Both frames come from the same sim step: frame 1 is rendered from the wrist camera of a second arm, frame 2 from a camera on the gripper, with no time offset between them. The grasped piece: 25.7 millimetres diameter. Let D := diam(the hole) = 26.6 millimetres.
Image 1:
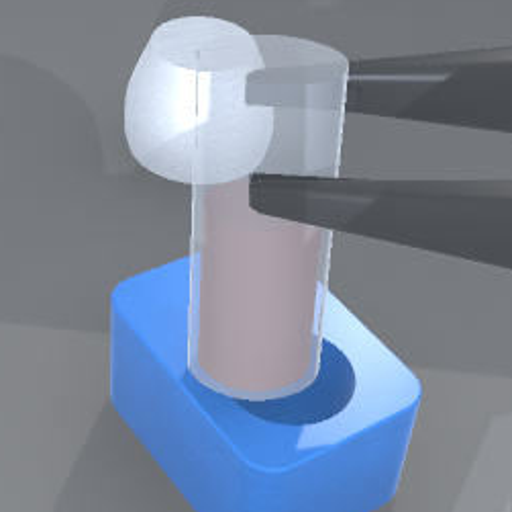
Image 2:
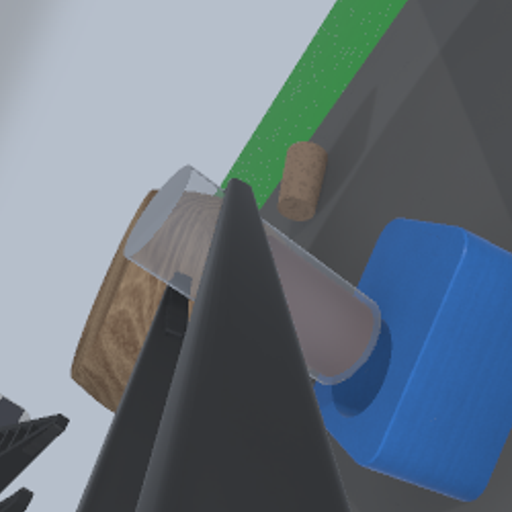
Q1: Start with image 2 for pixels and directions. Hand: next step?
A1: Swing the grasped piece's back end 10° toward the bottom of the picture and 7° away from the viewer, pivoting on its tip. Move the grasped piece 4.4 mm toward the bottom of the picture and 6.0 mm toward the viewer. Then slide it straight in.
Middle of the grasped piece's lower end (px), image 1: (253, 366)
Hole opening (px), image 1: (289, 375)
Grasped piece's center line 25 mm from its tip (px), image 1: (260, 252)
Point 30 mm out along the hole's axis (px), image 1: (307, 259)
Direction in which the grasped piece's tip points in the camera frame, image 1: [-0.07, 0.86, 0.51]
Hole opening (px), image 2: (360, 365)
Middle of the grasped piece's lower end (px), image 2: (347, 342)
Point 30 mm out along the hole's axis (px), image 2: (257, 324)
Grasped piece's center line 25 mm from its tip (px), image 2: (277, 293)
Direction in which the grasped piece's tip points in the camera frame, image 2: [0.75, 0.56, 0.36]
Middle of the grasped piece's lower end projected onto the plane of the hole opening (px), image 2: (355, 345)
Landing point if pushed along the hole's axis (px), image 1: (252, 375)
